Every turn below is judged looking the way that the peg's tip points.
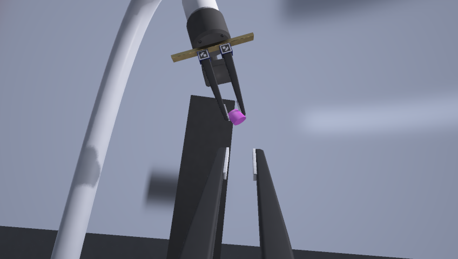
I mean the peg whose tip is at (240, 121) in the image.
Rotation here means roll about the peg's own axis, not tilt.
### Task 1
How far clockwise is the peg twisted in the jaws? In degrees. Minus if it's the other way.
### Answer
16
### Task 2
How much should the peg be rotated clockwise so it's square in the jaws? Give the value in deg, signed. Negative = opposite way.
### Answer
-16
